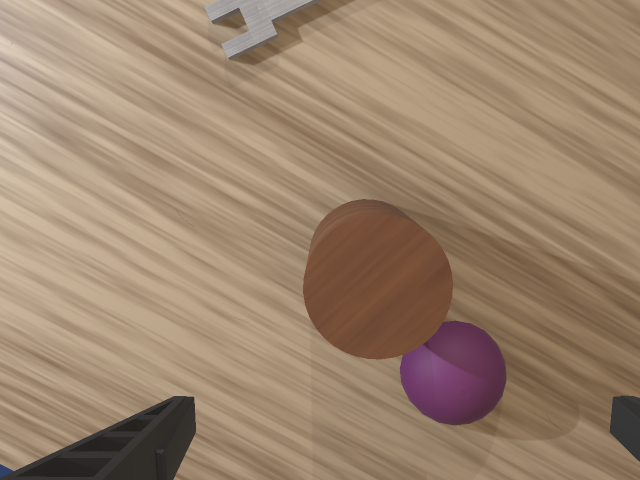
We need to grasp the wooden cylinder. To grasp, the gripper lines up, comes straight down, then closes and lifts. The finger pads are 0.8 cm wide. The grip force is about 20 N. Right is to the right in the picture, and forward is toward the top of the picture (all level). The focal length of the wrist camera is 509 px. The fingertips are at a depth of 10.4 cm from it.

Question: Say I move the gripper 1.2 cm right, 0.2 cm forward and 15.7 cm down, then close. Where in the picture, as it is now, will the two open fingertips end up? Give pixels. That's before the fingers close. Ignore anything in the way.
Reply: (299, 255) and (465, 254)

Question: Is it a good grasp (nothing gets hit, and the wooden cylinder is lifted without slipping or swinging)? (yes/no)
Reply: yes
